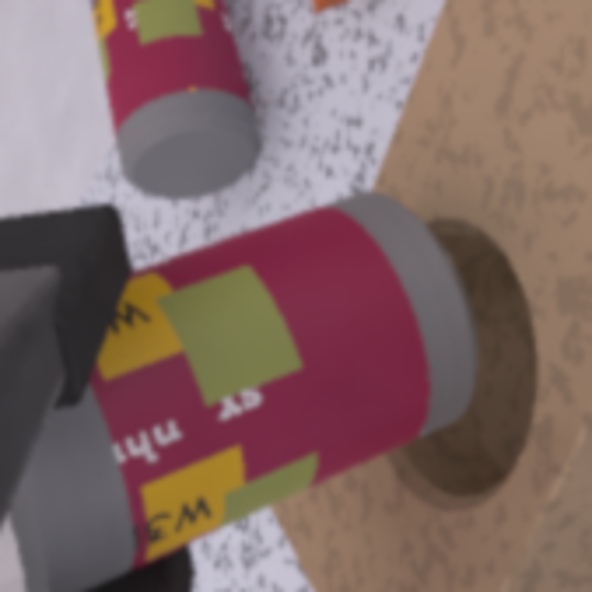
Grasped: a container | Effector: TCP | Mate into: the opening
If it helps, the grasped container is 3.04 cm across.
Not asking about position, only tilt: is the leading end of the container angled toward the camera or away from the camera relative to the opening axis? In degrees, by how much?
5° toward
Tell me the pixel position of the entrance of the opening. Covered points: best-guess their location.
(443,362)
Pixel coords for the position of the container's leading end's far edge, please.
(365,301)
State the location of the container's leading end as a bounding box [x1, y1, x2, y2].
[357, 202, 478, 402]
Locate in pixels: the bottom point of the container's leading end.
(445,402)
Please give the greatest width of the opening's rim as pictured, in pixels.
264
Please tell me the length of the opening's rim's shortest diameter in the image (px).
154
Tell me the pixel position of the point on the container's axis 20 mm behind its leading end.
(274,358)
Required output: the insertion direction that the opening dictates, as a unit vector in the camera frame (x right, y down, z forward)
[0.85, 0.07, 0.52]
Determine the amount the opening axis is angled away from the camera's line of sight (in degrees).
54
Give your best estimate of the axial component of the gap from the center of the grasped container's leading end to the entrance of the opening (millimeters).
4.8
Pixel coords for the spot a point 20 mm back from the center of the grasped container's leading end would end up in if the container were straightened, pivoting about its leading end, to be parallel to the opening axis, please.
(272,300)
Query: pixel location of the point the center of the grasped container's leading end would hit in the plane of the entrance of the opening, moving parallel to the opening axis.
(444,303)
